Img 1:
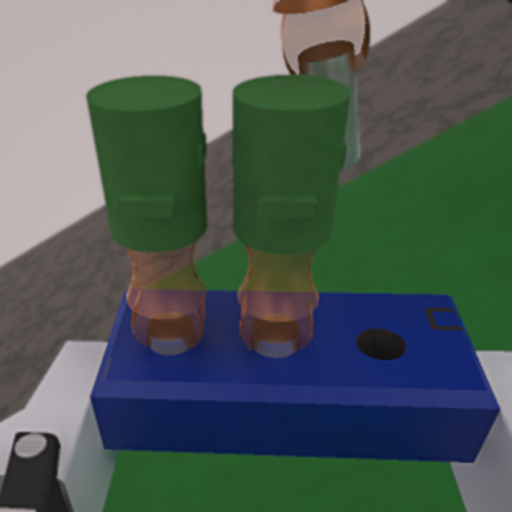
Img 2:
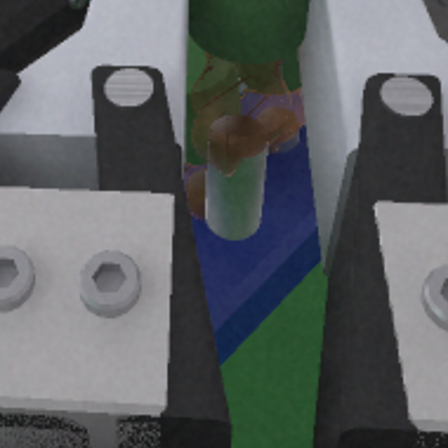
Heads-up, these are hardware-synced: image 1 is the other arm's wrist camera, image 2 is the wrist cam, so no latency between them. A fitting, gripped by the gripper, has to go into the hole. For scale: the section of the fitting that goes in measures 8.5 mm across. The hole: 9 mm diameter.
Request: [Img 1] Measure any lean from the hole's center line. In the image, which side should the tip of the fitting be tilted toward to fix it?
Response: Left

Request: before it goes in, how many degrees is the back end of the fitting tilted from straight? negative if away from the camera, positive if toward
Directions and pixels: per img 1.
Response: +5°

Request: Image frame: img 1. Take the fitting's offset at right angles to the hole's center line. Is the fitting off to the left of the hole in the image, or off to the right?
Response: It's off to the left.

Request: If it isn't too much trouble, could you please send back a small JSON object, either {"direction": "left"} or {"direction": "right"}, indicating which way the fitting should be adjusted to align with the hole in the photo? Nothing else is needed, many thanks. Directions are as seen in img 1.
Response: {"direction": "right"}

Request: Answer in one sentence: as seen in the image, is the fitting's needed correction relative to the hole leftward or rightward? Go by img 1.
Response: Its needed correction is rightward.

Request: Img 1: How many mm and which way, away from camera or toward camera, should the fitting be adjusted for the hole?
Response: 15 mm toward the camera.
